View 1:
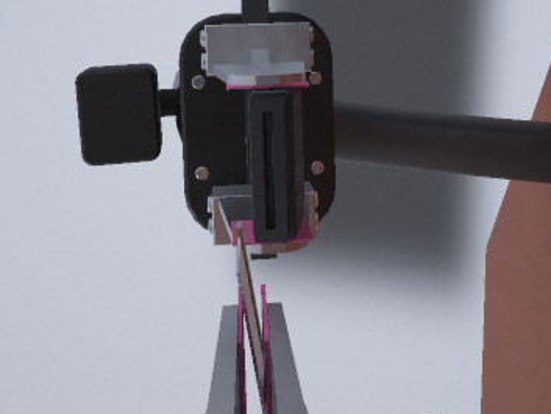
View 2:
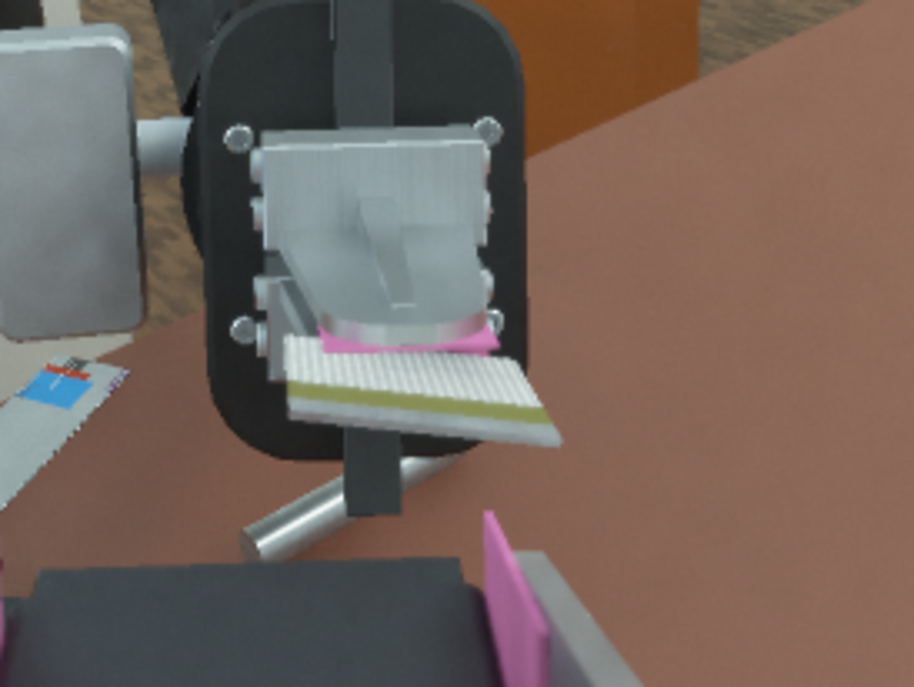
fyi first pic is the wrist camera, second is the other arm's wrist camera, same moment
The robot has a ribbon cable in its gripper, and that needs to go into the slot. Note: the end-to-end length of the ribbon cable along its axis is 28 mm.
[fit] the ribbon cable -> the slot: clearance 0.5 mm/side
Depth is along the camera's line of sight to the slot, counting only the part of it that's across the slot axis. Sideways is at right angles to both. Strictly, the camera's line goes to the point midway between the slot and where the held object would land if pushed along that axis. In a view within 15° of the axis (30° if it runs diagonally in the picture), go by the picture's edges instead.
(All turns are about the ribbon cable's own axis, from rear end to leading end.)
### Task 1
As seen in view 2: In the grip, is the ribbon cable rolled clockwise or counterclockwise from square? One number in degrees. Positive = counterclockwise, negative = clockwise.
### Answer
-8
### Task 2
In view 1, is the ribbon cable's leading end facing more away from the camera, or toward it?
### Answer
away
